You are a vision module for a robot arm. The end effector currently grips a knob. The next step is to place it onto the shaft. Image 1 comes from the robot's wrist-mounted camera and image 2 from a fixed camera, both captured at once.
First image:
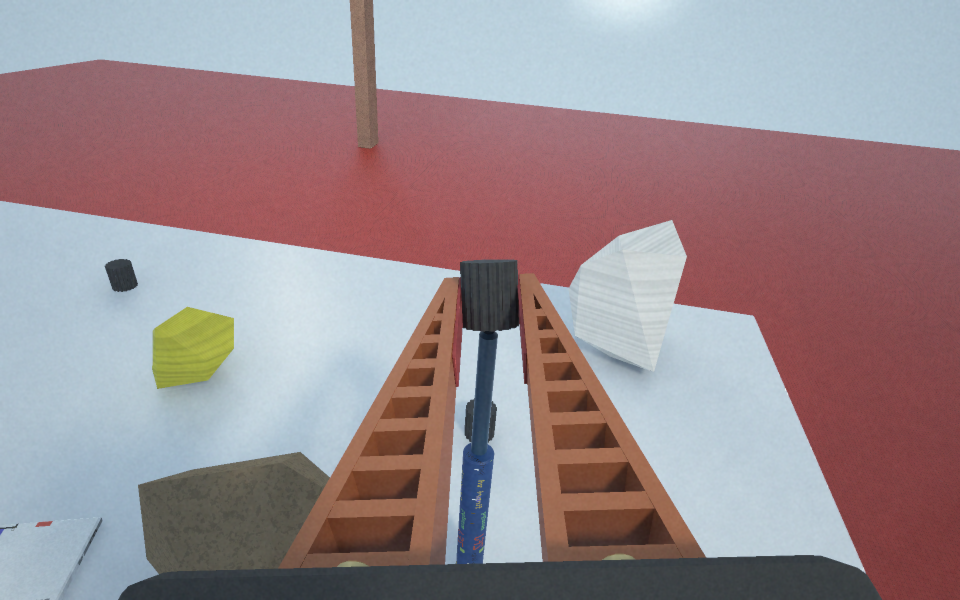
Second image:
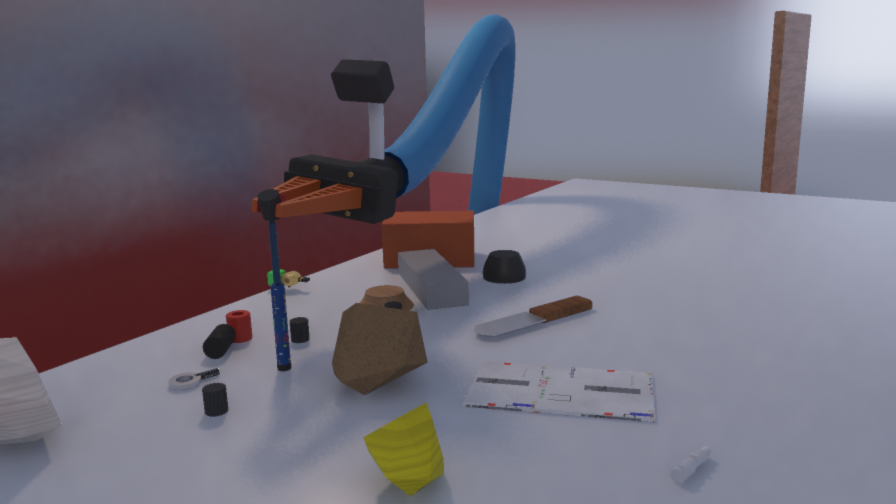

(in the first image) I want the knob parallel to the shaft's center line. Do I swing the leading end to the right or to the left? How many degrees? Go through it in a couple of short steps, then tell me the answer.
Leading end at [490, 326]
10 mm back along its center line: [489, 291]
If it were straight, that would be at [493, 295]
The difference has a component of 4.0 px to the left
At about 3.58 px/mm, that's 4.0 / 3.58 = 1.1 mm
Its top leans asin(1.1 / 10) = 6° that way, so its leading end points to the right
Final answer: left, 6°
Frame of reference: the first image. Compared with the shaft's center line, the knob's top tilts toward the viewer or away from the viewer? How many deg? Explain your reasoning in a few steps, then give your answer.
If it were straight, the knob would be seen about 56° from end-on
It's seen about 79° from end-on
Its top leans 79 - 56 = 23° away from the viewer, so its leading end points toward the viewer
Final answer: away, 23°
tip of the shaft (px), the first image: [488, 331]
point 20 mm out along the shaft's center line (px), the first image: [493, 271]
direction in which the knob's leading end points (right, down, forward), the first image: [0.03, 0.99, 0.14]
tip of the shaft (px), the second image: [271, 221]
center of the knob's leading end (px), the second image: [273, 214]
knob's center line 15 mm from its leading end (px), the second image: [269, 198]
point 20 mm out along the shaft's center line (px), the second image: [269, 194]
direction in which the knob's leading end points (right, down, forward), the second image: [0.09, 0.78, 0.62]
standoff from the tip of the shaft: 4.0 mm
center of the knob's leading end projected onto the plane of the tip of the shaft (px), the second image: [274, 220]
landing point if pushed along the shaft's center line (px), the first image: [489, 337]
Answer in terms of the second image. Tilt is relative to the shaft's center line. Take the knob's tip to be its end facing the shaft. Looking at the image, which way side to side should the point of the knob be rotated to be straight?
Left
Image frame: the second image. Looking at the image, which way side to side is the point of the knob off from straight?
Right
